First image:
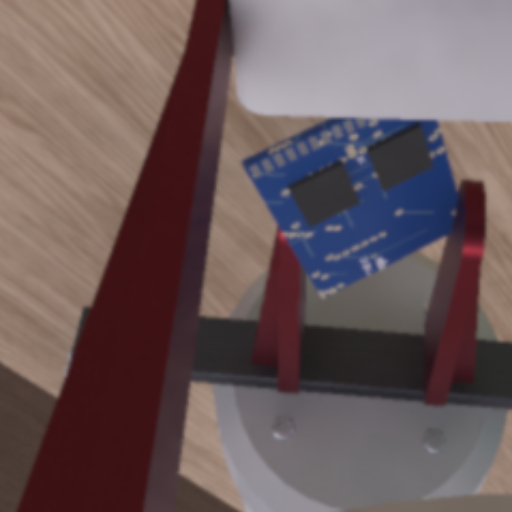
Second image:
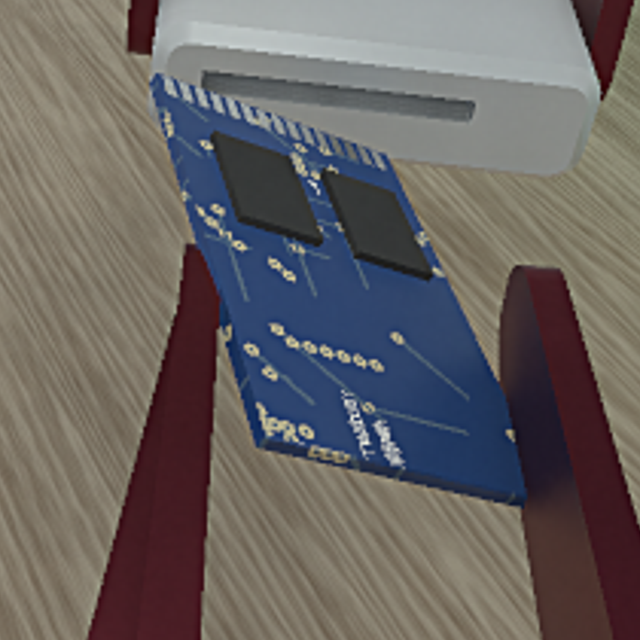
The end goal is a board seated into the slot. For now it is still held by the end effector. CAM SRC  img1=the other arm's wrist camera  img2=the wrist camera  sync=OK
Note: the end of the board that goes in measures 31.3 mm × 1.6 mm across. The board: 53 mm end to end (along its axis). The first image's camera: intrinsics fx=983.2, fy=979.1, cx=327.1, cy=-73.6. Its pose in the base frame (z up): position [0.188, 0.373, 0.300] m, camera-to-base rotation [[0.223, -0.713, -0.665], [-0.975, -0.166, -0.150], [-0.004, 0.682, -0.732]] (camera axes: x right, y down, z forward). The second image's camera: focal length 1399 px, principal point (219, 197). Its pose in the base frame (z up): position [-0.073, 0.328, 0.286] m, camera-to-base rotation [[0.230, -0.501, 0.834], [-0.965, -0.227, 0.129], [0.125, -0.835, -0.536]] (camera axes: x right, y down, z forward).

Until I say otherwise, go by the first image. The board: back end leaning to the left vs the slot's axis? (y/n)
no
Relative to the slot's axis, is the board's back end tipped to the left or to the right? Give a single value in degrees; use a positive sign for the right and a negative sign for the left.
+14
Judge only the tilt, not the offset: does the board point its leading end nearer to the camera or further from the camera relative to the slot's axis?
nearer
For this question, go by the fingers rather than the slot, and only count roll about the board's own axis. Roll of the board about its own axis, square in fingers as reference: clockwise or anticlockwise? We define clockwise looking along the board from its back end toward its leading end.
clockwise
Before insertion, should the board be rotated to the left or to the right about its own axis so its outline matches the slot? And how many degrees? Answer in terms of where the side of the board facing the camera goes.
23° left
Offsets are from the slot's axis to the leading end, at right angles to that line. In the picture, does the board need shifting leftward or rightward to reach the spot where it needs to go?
It needs shifting rightward.
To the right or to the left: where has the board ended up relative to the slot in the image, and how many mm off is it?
To the left, 7.8 mm
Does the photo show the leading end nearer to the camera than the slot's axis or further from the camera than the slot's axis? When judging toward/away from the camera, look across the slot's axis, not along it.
nearer
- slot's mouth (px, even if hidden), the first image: (388, 86)
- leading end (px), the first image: (334, 119)
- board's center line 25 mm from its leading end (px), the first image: (365, 193)
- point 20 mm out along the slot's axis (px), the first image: (380, 154)
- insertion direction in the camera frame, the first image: [0.02, -0.69, -0.73]
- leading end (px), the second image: (272, 119)
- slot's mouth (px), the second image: (337, 97)
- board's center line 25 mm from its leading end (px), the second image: (329, 263)
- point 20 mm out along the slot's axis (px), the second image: (343, 195)
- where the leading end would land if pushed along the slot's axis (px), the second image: (273, 82)
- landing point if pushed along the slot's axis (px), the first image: (335, 90)
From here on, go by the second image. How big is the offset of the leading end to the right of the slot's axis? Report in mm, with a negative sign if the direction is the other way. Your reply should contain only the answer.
-7.7
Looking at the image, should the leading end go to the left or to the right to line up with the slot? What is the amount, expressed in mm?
7.7 mm right
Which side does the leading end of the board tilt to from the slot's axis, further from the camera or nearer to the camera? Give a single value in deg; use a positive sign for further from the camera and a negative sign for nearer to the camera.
-4
